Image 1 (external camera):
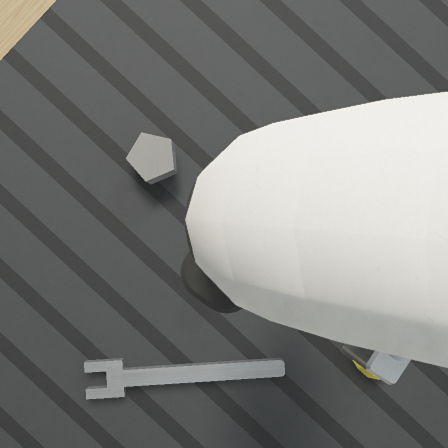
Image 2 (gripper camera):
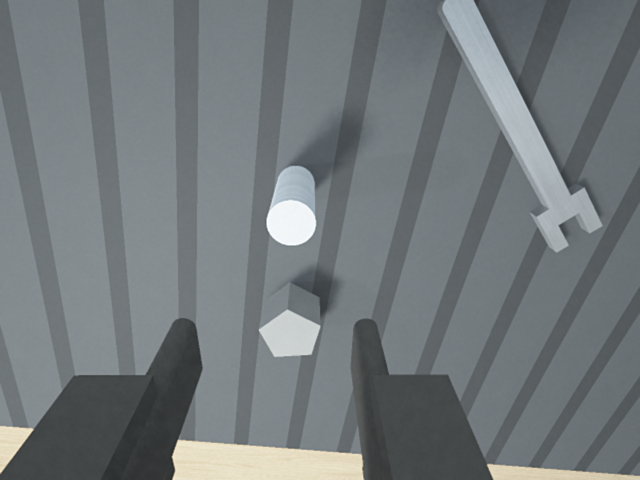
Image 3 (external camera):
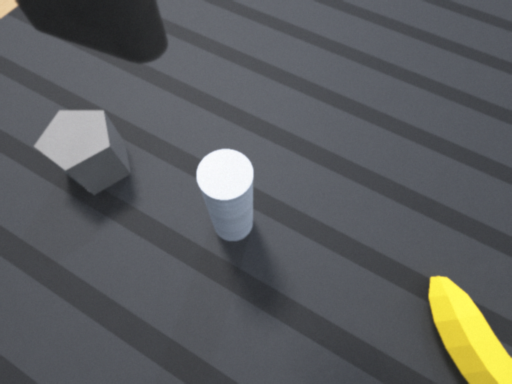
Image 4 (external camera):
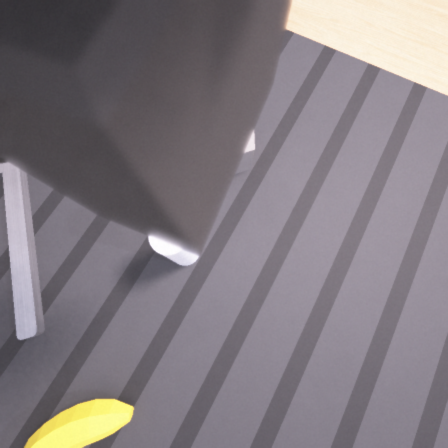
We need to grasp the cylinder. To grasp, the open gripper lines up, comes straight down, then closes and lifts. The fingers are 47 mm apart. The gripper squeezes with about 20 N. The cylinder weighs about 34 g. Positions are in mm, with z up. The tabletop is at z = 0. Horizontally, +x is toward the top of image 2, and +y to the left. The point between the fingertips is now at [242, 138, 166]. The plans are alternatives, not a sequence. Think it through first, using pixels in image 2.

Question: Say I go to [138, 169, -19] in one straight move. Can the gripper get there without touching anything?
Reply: Path of the gripper's tip: [276, 348] to [264, 293]
Height above the table: 166 mm to -19 mm
After 156 mm, a finger hits the pentagonal block at [300, 316].
Answer: No.

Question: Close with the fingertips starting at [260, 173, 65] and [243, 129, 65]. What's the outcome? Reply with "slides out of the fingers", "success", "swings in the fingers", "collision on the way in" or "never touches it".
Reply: Open fingertips: [222, 190] and [306, 219]
Their height above the table: 65 mm
Way in: a finger hits the cylinder at [301, 240].
Answer: collision on the way in

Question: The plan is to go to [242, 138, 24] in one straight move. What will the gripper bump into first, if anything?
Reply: Path of the gripper's tip: [276, 348] to [294, 196]
Height above the table: 166 mm to 24 mm
Nothing is in the way.
Answer: Nothing

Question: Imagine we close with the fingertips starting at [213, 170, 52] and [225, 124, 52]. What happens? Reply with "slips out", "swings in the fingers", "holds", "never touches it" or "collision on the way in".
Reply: Open fingertips: [241, 256] and [315, 238]
Their height above the table: 52 mm
Way in: a finger hits the cylinder at [311, 234].
Answer: collision on the way in

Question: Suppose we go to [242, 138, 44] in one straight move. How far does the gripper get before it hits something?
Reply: Path of the gripper's tip: [276, 348] to [293, 207]
Height above the table: 166 mm to 44 mm
Nothing is in the way.
Answer: All the way
